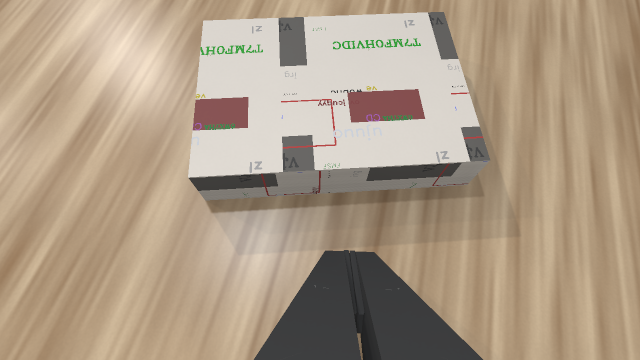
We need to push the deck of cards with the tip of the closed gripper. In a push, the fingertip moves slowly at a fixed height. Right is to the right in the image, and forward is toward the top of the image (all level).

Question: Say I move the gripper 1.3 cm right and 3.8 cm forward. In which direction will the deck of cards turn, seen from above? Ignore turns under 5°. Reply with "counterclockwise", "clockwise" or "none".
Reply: counterclockwise

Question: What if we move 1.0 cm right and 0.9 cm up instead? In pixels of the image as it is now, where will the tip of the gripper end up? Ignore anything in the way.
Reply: (385, 251)
